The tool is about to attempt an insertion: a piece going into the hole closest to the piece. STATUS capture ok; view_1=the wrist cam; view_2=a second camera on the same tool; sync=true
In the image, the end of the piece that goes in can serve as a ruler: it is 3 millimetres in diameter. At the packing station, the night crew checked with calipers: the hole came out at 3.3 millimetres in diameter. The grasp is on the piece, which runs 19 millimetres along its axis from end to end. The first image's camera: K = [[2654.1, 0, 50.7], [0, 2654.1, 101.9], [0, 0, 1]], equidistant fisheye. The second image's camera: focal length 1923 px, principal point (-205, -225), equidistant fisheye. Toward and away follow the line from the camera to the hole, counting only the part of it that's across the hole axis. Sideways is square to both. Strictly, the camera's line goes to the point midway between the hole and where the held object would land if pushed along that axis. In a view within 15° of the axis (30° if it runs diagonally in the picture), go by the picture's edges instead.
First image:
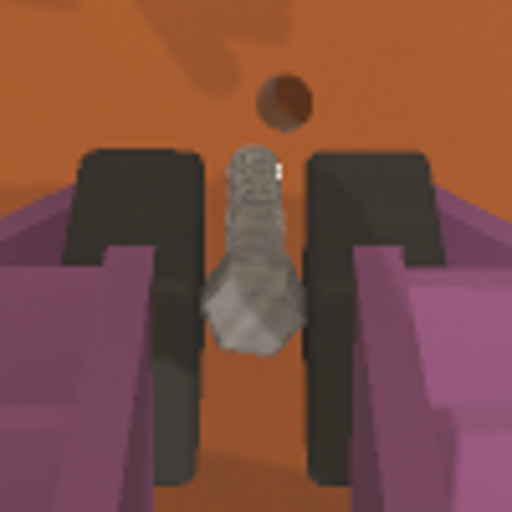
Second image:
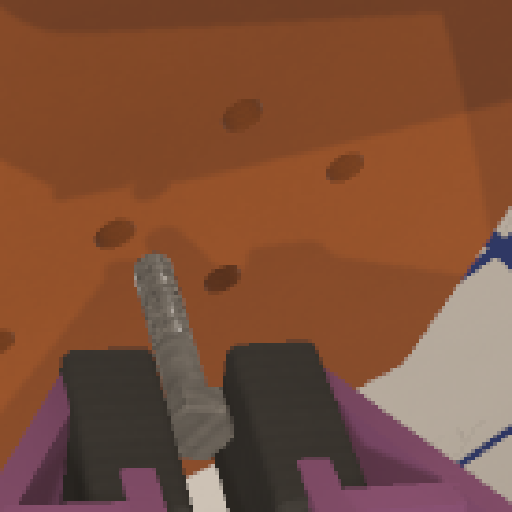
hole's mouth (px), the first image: (284, 103)
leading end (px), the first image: (255, 169)
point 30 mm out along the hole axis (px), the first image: (157, 165)
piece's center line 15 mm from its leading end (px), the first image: (254, 277)
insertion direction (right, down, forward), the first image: [0.28, -0.10, 0.96]
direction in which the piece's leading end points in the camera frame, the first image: [0.07, -0.33, 0.94]
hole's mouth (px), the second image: (115, 234)
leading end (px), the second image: (152, 268)
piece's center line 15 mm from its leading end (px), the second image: (187, 394)
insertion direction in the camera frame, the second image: [-0.21, -0.55, 0.81]
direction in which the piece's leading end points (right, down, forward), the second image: [0.00, -0.35, 0.94]
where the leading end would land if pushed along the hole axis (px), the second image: (124, 206)
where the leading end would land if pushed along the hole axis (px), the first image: (278, 155)
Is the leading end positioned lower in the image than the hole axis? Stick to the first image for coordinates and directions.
yes
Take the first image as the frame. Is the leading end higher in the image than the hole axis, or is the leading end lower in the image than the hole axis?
lower
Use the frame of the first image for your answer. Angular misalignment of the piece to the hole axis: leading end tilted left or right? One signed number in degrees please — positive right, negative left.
-12
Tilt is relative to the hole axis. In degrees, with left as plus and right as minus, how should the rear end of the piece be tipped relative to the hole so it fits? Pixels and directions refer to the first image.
+12°
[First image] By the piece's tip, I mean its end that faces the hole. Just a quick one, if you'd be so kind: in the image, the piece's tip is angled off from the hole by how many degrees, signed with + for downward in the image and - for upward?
-14°
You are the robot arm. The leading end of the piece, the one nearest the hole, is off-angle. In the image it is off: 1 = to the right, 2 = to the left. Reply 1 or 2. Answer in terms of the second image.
1
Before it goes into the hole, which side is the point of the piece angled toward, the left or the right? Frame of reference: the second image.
It's angled toward the right.
